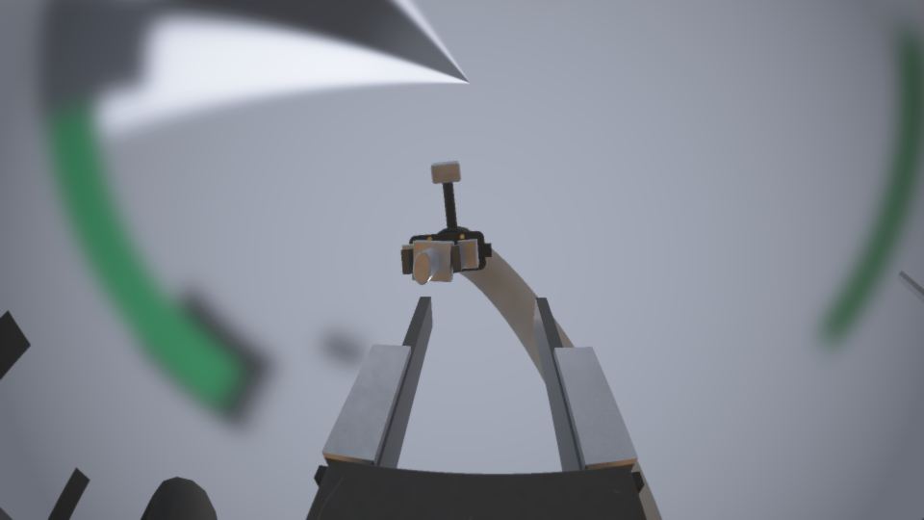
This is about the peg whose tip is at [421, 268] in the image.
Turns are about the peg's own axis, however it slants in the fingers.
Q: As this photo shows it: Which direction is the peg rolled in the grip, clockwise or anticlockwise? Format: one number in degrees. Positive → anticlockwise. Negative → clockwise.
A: -6
